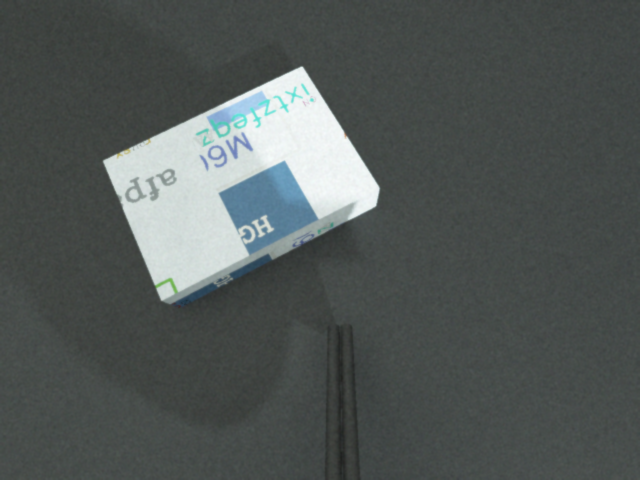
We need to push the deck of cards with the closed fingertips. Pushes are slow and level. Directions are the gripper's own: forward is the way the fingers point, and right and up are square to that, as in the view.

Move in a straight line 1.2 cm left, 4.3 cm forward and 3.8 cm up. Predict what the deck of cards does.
It slides, and turns counterclockwise by about 25° (seen from above).

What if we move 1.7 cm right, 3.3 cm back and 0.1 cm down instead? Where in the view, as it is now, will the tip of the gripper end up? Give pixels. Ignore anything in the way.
(408, 434)

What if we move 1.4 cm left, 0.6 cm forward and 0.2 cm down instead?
(297, 331)

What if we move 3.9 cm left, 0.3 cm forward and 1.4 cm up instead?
(217, 301)
